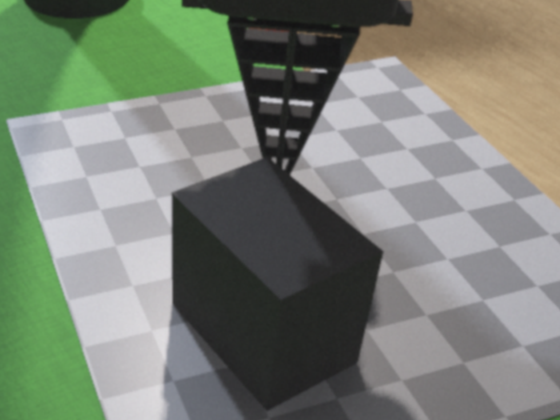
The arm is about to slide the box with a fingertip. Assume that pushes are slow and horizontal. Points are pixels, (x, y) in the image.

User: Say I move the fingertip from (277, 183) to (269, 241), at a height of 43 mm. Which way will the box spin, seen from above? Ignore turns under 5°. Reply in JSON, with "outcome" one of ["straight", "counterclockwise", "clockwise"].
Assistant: {"outcome": "counterclockwise"}
